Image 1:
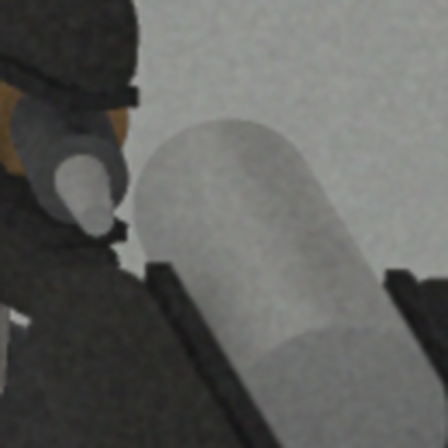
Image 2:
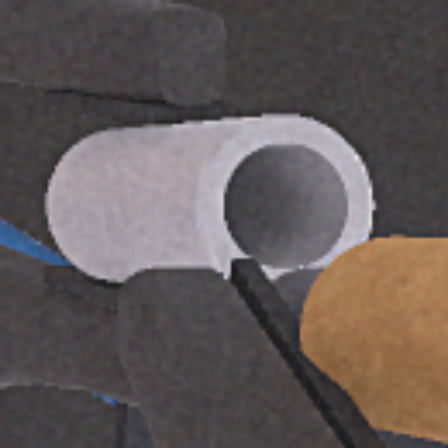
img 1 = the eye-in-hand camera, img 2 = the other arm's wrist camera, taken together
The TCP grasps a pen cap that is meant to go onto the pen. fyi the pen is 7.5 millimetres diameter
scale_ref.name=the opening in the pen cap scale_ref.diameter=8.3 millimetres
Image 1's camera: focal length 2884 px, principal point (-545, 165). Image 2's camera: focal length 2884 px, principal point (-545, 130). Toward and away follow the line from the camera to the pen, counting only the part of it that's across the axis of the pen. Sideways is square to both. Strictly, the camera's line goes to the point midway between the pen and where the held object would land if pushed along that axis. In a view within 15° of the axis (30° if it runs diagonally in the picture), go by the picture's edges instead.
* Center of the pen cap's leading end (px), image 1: (222, 202)
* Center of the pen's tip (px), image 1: (97, 220)
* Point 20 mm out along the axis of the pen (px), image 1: (138, 323)
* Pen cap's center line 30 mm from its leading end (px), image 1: (314, 383)
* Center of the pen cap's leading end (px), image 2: (285, 206)
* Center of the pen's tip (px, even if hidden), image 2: (261, 319)
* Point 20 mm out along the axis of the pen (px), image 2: (169, 309)
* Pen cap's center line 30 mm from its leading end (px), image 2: (145, 205)
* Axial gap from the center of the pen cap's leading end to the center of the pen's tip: 6.3 mm
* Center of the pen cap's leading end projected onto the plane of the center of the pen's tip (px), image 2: (318, 205)
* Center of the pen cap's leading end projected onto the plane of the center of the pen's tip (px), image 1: (207, 173)
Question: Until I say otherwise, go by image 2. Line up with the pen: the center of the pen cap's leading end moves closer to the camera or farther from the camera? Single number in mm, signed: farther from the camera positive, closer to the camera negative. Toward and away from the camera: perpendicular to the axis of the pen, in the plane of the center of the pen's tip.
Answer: -3.4
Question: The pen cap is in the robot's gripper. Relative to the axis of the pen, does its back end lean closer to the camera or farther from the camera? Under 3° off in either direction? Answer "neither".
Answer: neither
